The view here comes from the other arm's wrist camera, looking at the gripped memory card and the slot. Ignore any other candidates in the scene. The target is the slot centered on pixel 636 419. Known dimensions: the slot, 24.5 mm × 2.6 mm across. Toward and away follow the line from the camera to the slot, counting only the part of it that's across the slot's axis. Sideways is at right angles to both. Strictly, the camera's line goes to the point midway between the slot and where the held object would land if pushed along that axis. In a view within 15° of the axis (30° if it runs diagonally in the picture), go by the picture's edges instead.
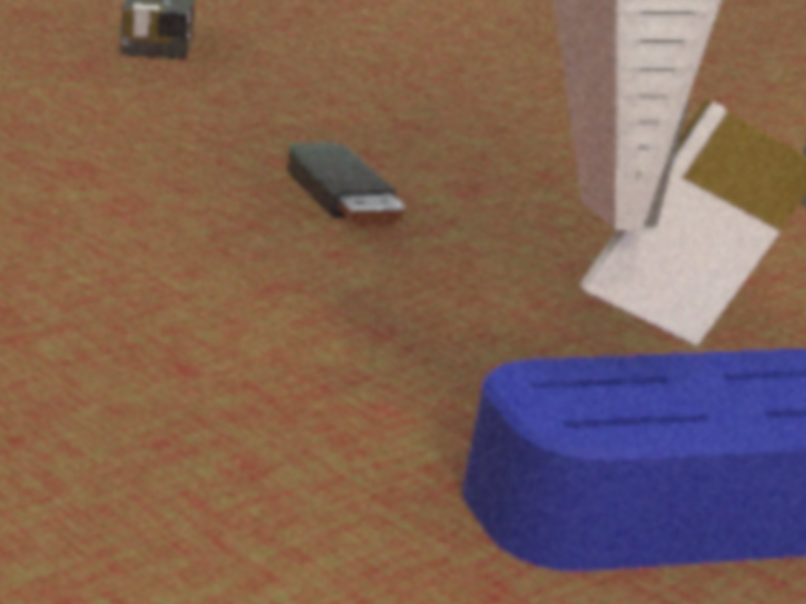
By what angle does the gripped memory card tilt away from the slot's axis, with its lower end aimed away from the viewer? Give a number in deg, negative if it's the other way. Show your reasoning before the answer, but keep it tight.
If it were straight, the gripped memory card would be seen about 68° from end-on
It's seen about 83° from end-on
Its upper end leans 83 - 68 = 15° away from the viewer, so its lower end points toward the viewer
Final answer: -15
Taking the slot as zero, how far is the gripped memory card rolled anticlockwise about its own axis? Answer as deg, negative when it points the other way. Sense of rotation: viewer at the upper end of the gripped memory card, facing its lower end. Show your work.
Across its lower end, its midline runs from [581, 288] to [693, 342]
Matched to the slot, that would run from [581, 288] to [693, 342]
So it's rolled about 0°
Final answer: 0
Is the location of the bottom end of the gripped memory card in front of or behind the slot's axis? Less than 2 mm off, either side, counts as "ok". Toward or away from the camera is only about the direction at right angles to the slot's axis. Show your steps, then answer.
Lower end at [638, 316], slot at [636, 419]
Gap along the axis ≈ 15.0 mm
Pushed straight in, it lands at [617, 400]
Its miss has a component of 14.7 px away from the viewer
Scale that way ≈ 2.68 px/mm
Offset = 14.7 / 2.68 = 5.5 mm
Final answer: Behind
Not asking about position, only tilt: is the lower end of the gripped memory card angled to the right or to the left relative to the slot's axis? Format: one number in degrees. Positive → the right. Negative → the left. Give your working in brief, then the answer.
Lower end at [638, 316]
30 mm back along its center line: [758, 145]
If it were straight, that would be at [687, 128]
The difference has a component of 74.6 px to the right
At about 7.09 px/mm, that's 74.6 / 7.09 = 10.5 mm
Its upper end leans asin(10.5 / 30) = 20° that way, so its lower end points to the left
Final answer: -20
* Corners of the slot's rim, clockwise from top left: [561, 419], [701, 412], [709, 419], [568, 426]
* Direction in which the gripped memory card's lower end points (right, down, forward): [-0.45, 0.78, 0.42]
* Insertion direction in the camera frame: [-0.04, 0.83, 0.56]
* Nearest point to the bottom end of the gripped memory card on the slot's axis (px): [658, 333]
